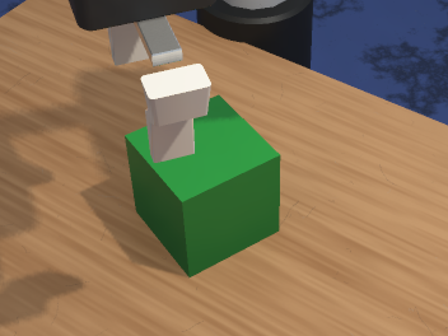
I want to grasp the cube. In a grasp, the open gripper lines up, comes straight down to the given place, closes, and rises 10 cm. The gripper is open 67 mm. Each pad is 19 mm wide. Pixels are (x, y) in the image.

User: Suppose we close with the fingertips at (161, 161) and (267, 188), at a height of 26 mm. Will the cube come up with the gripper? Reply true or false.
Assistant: false
